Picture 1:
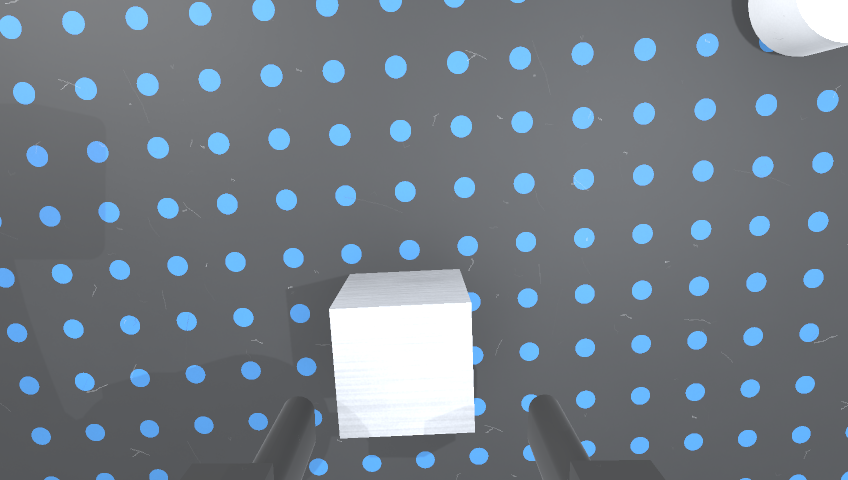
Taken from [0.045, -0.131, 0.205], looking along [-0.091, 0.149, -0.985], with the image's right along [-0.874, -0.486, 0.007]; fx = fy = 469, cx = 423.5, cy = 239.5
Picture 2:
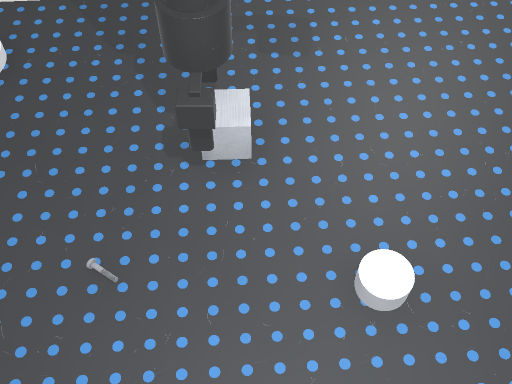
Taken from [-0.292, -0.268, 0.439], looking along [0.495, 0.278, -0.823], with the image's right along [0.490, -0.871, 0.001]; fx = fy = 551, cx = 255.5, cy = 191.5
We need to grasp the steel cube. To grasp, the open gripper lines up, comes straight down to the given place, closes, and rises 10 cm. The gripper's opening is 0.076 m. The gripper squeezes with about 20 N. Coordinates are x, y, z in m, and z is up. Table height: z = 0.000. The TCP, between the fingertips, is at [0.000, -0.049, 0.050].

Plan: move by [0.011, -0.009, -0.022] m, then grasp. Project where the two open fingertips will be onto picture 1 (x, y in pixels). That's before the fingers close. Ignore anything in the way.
[312, 363] and [502, 361]

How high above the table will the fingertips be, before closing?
0.029 m

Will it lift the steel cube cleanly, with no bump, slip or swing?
Yes
